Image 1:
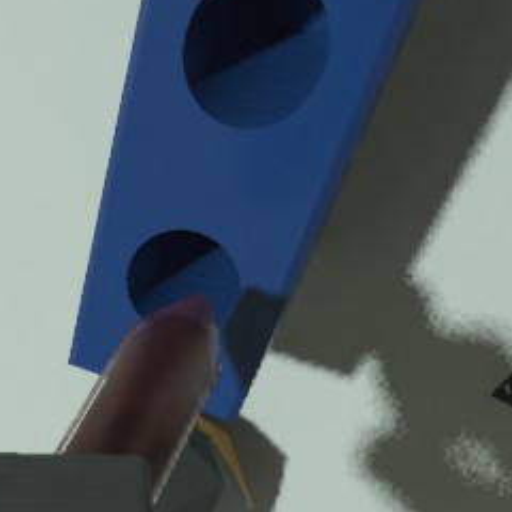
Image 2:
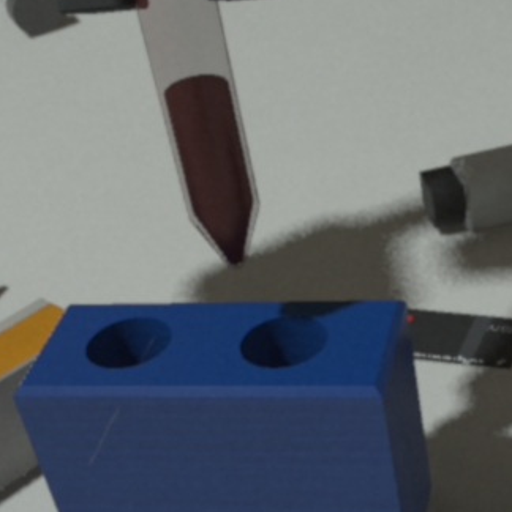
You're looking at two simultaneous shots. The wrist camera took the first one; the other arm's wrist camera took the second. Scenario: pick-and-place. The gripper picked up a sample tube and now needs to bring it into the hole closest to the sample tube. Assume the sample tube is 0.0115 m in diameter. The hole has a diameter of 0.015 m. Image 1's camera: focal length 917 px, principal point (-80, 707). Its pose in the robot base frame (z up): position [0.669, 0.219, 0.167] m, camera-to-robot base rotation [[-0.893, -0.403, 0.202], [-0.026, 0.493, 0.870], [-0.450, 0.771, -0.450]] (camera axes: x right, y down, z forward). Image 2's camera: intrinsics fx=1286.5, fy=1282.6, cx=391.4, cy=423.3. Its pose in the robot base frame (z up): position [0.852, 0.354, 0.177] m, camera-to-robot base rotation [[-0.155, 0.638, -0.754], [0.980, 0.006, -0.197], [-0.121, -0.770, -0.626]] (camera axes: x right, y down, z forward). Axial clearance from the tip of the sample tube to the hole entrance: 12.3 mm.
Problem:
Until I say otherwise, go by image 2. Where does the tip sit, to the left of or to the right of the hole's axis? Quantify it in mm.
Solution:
left, 5 mm

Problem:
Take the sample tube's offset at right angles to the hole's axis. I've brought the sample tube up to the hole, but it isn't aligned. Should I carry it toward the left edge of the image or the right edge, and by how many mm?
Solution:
The right edge, 5 mm

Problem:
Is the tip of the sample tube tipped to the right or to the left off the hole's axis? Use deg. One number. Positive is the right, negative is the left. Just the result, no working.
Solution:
0

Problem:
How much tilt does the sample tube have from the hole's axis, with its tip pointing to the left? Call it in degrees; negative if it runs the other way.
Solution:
0

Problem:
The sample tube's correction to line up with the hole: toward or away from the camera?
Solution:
Toward

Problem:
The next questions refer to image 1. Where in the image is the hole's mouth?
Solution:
(181, 286)

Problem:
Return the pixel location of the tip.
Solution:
(199, 306)

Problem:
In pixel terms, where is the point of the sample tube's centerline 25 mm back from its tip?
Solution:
(122, 444)

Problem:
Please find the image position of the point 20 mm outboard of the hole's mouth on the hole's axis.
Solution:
(128, 380)

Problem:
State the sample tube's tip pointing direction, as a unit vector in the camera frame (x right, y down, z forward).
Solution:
[0.46, -0.77, 0.44]

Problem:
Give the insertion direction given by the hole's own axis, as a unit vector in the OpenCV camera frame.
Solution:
[0.45, -0.77, 0.45]

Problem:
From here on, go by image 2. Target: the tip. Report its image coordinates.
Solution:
(236, 264)

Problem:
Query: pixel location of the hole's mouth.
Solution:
(283, 341)

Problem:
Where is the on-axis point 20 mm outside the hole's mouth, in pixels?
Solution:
(261, 237)

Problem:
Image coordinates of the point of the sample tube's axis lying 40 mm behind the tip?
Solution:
(182, 30)

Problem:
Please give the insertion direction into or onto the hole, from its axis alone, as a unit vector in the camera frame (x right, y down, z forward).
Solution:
[0.12, 0.77, 0.63]

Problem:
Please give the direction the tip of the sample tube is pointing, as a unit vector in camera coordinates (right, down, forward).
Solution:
[0.12, 0.77, 0.63]

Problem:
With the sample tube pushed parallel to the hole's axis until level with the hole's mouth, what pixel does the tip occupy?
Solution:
(251, 326)

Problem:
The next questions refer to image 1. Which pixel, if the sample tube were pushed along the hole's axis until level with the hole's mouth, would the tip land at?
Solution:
(231, 248)
